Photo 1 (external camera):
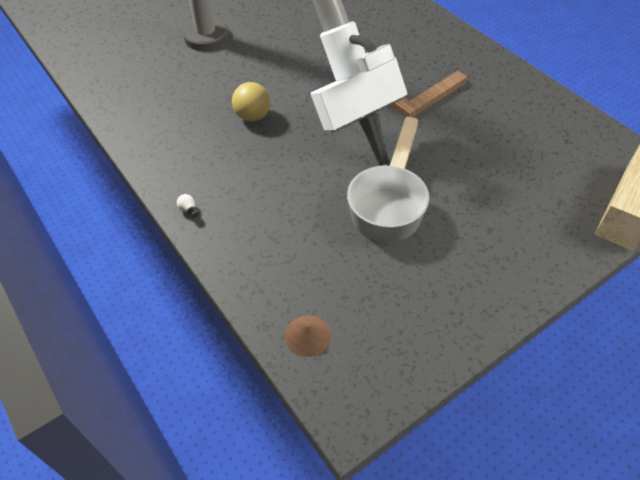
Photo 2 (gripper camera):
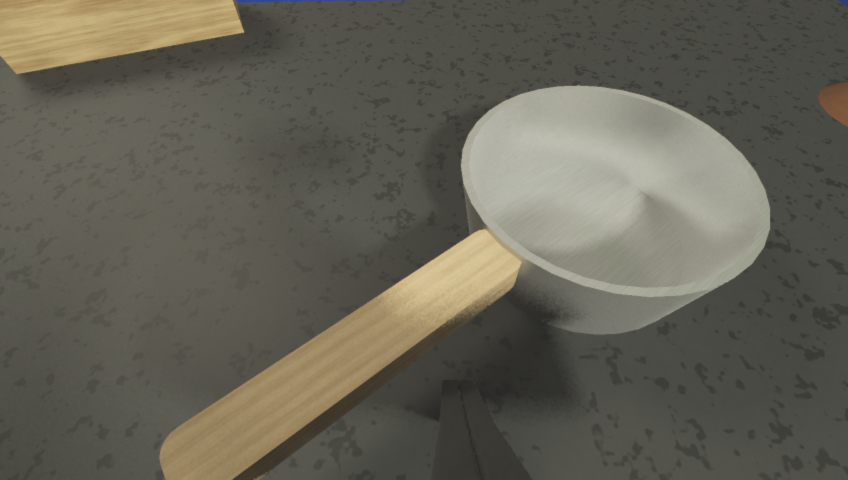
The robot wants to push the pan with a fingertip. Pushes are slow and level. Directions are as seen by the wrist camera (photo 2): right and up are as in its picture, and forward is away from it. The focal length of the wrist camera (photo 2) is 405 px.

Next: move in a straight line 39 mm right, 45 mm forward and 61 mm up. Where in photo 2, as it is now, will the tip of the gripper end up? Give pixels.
[528, 242]

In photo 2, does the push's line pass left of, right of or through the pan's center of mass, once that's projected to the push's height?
Left of it

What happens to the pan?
It slides, and turns clockwise by about 15° (seen from above).
